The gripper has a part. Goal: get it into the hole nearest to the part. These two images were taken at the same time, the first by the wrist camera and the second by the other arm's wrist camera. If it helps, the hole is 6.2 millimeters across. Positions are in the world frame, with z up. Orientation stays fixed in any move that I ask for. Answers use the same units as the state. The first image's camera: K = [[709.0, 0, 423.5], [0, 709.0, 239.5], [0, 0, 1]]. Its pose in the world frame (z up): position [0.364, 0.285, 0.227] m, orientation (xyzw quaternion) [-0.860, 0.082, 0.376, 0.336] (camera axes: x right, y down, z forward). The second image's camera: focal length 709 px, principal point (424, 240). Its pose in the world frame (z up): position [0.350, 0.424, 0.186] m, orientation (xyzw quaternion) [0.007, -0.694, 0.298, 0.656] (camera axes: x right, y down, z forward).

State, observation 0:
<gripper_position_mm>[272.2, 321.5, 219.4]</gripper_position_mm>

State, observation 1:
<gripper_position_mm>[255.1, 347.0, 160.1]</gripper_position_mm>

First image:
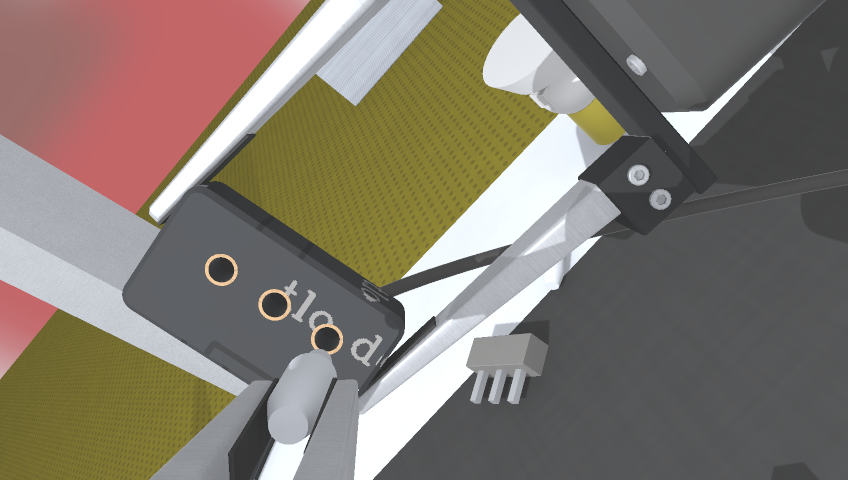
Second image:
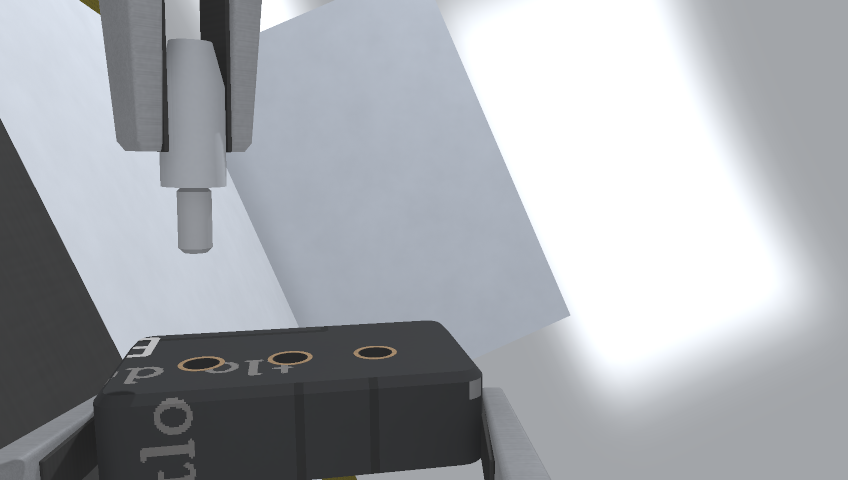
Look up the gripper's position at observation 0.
[272.2, 321.5, 219.4]
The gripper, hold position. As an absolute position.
[255.1, 347.0, 160.1]
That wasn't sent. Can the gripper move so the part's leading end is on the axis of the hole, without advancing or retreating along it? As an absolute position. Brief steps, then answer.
Now at [255.1, 347.0, 160.1]
Move by [-1.2, -1.1, -0.4]
x: 255.1 - 1.2 = 253.9
y: 347.0 - 1.1 = 345.9
z: 160.1 - 0.4 = 159.7
So: [253.9, 345.9, 159.7]
